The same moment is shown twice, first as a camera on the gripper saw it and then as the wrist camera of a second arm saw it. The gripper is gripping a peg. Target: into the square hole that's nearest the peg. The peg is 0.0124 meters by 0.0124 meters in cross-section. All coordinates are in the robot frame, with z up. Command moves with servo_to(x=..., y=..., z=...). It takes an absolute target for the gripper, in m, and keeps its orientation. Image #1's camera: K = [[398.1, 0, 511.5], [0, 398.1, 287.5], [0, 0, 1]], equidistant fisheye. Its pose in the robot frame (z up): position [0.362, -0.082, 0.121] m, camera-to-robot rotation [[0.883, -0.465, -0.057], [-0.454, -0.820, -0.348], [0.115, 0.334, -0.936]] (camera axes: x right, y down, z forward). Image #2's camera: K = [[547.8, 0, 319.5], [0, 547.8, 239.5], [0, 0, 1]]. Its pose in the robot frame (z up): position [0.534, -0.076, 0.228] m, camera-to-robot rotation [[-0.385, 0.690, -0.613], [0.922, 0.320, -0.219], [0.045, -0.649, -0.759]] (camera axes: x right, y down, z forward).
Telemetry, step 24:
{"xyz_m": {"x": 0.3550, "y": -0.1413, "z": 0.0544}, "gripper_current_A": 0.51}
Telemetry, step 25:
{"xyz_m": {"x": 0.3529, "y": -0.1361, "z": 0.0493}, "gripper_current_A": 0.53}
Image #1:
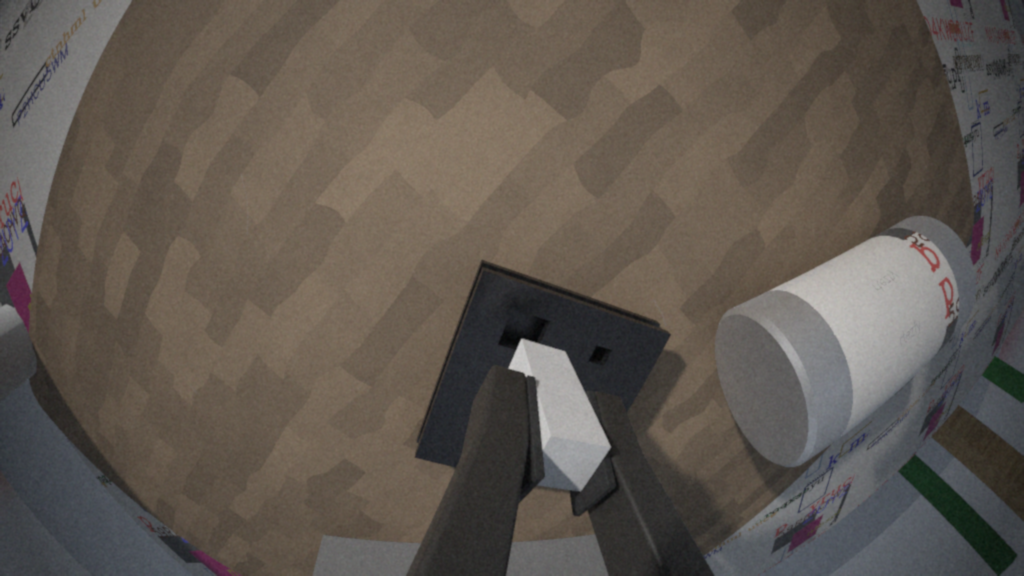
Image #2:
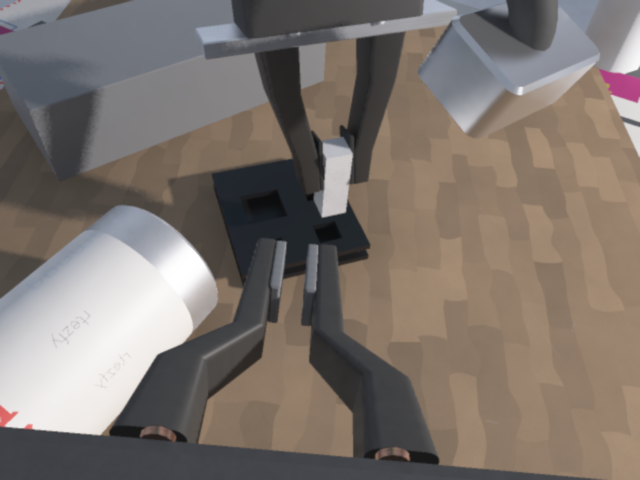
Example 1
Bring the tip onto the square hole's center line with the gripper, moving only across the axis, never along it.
servo_to(x=0.3529, y=-0.1361, z=0.0493)
